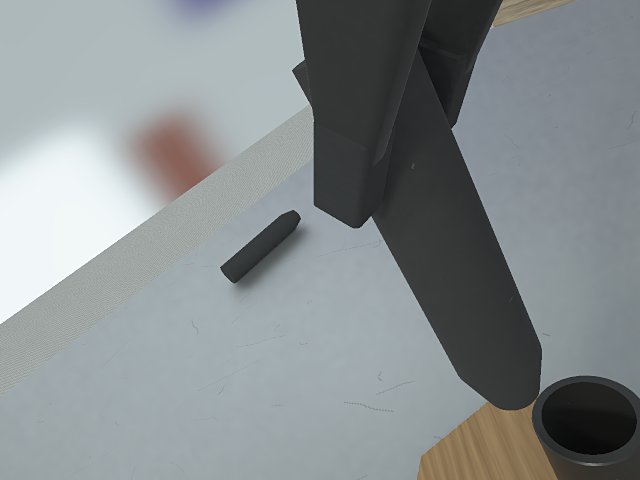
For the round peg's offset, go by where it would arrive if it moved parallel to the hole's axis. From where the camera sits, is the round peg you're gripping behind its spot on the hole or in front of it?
Behind
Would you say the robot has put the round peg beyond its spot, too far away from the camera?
Yes
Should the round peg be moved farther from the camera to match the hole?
No
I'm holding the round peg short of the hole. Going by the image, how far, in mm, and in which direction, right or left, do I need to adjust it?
14 mm, right
